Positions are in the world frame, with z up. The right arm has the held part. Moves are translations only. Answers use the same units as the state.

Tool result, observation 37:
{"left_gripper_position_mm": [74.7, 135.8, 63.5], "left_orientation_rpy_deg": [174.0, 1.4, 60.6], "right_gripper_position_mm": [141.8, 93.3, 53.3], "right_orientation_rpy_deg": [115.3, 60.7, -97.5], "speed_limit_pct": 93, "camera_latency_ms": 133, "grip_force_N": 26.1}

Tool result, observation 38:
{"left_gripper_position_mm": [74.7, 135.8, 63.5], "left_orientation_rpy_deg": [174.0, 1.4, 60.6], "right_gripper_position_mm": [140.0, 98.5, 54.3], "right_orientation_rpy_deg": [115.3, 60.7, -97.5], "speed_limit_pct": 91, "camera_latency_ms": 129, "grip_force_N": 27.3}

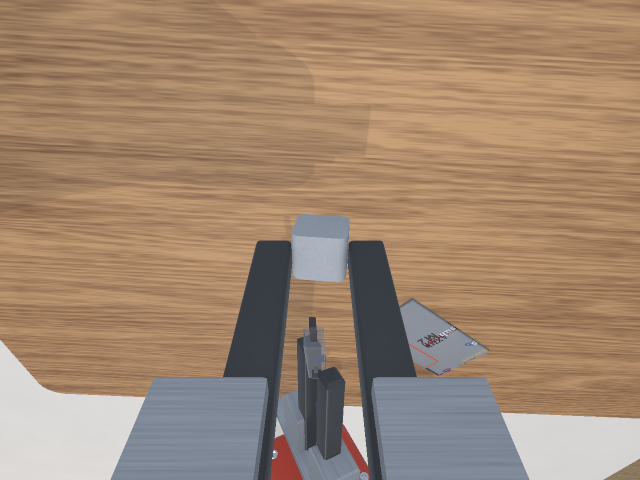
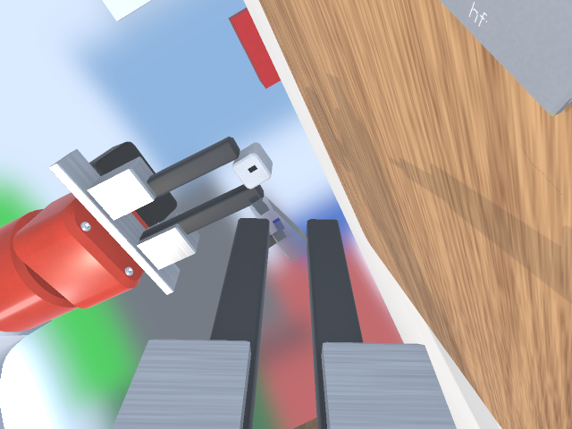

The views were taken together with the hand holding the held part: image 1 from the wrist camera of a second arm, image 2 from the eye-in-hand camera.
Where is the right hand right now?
[140.0, 98.5, 54.3]

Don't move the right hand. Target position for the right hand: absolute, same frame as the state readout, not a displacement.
[140.0, 98.5, 54.3]
